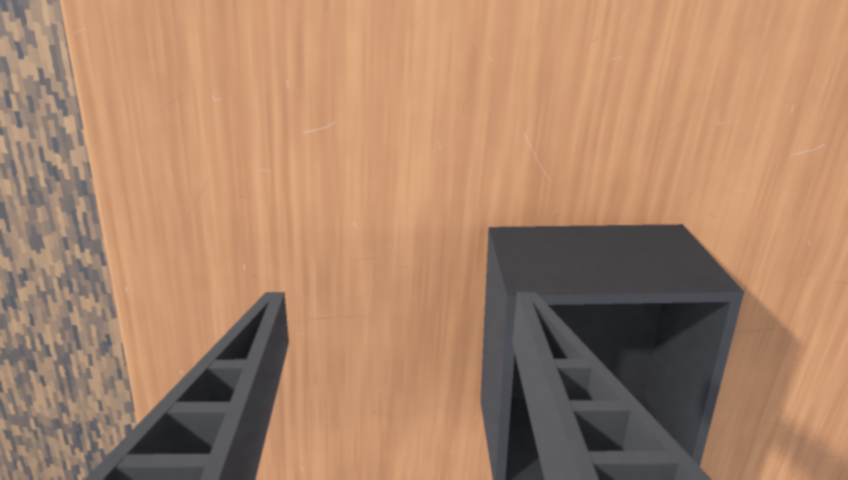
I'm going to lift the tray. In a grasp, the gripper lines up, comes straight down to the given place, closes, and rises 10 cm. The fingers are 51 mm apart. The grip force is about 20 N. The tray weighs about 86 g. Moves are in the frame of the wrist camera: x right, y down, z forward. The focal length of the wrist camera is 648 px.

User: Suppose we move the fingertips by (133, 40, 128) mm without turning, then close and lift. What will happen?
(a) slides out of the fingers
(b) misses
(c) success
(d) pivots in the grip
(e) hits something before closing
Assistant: c
